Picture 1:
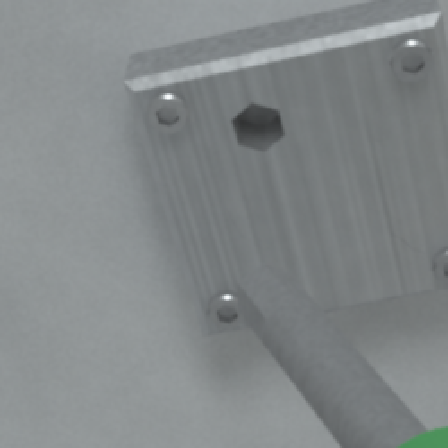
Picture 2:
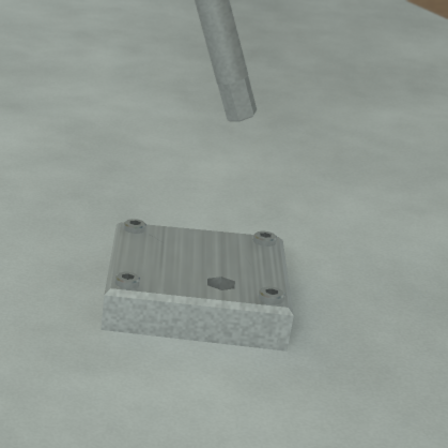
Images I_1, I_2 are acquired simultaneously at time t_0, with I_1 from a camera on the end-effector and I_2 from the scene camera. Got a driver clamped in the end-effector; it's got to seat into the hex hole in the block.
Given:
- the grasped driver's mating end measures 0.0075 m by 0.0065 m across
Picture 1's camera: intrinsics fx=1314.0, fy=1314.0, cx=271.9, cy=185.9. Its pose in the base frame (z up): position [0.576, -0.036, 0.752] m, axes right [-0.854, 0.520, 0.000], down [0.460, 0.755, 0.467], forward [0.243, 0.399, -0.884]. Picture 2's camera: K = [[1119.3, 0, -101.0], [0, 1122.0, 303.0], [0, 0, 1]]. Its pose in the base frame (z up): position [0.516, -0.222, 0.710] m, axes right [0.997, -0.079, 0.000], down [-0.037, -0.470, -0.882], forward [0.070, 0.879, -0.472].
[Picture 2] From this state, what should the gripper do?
Swing the driver's back end 21 degrees right, pivoting on its tip. Roll it 13 degrees counterclockwise, as seen from its back end. Move the driver 0.0010 m right. Then slide it straight in.
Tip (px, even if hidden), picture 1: (262, 290)
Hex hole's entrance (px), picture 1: (258, 127)
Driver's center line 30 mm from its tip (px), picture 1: (369, 421)
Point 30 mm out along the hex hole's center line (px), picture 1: (256, 227)
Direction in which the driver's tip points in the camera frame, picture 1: [-0.36, -0.36, 0.86]
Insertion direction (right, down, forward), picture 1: [0.00, -0.47, 0.88]
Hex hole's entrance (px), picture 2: (221, 283)
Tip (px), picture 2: (242, 116)
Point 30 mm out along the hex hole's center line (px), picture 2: (237, 177)
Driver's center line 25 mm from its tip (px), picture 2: (216, 19)
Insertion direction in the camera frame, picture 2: [0.00, 0.88, 0.47]
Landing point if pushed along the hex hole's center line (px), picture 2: (217, 283)
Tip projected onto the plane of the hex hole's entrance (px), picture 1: (264, 125)

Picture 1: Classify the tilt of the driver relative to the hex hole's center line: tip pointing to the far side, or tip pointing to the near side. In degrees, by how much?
Far side, 5 degrees

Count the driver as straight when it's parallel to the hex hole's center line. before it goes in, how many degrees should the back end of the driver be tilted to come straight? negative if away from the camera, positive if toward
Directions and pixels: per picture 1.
-5°
